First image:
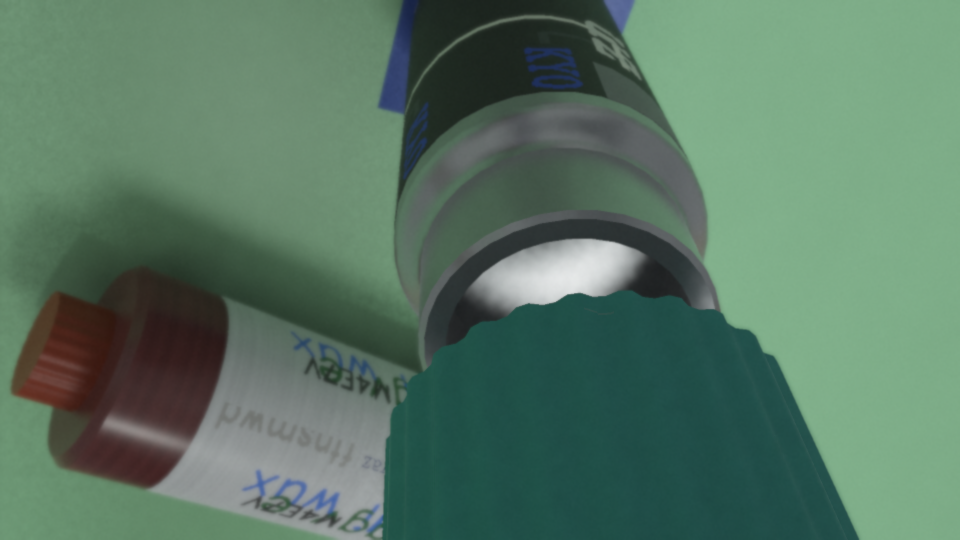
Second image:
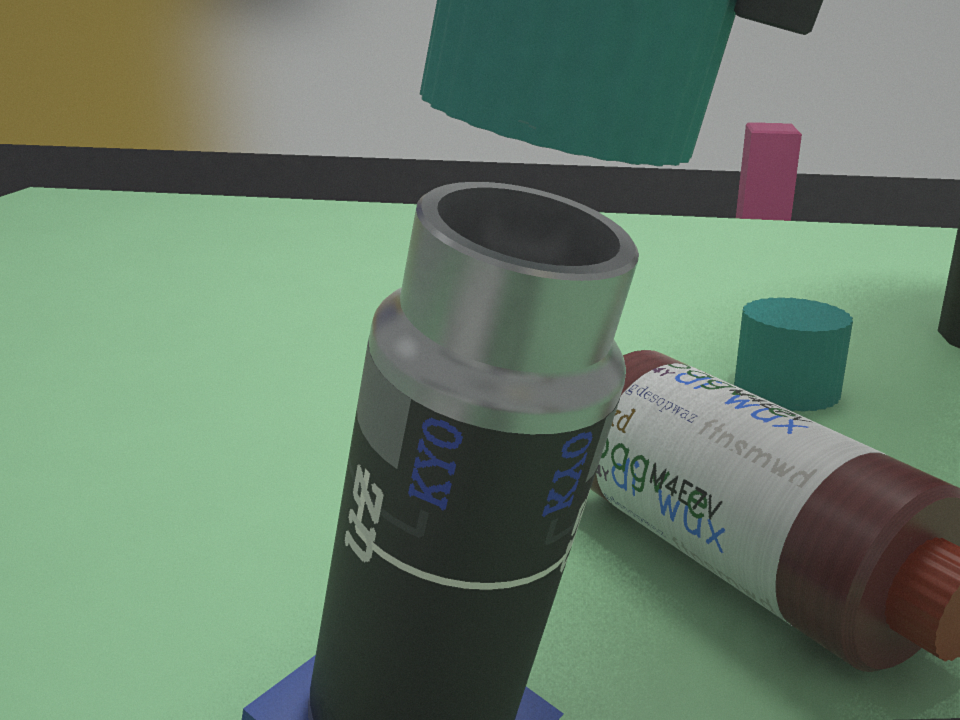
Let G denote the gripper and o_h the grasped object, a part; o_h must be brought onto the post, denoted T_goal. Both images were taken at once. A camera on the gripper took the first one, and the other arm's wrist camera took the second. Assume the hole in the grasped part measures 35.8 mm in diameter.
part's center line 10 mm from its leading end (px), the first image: [604, 532]
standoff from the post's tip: 15.7 mm
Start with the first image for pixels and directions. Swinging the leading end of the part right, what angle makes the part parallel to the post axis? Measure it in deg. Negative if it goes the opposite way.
0
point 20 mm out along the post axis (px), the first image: [596, 476]
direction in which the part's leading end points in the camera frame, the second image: [-0.21, 0.89, 0.41]
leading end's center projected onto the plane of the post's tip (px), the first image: [568, 348]
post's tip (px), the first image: [570, 346]
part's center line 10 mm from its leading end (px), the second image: [573, 52]
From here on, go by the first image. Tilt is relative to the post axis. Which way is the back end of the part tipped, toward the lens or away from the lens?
Away from the lens
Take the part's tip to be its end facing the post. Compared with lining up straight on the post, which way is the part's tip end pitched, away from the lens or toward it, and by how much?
Toward the lens, 5°
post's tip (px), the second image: [529, 224]
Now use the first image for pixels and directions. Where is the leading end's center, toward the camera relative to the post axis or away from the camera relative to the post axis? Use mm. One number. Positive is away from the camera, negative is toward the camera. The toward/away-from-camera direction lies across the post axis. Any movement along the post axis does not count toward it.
0.3
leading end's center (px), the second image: [555, 123]
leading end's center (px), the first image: [587, 446]
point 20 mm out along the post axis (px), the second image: [561, 93]
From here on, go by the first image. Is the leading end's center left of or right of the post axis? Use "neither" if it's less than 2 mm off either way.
neither
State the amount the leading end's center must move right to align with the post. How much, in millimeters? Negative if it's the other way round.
0.2
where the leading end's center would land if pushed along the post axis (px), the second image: [530, 223]
